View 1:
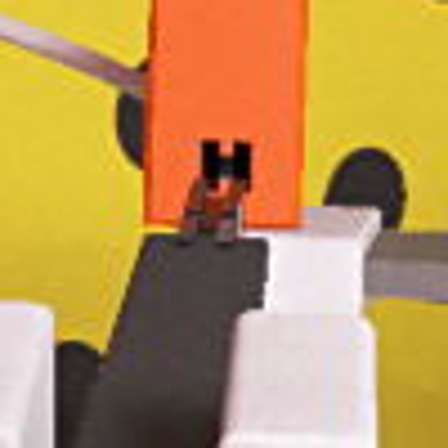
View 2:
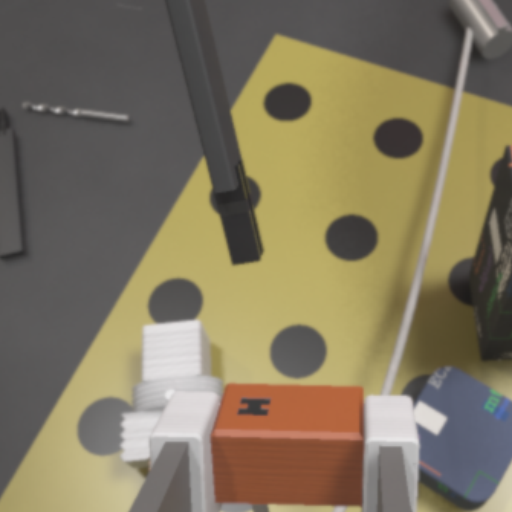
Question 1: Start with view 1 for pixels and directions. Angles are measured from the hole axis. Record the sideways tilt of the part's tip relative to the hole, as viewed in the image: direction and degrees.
Right, 3°
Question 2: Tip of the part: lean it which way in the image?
Left
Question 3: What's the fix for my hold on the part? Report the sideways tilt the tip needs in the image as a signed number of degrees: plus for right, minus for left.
-3°
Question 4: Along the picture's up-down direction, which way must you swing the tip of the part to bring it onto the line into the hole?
Downward
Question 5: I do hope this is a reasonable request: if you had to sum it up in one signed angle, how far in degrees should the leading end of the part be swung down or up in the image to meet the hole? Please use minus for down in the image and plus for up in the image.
-11°
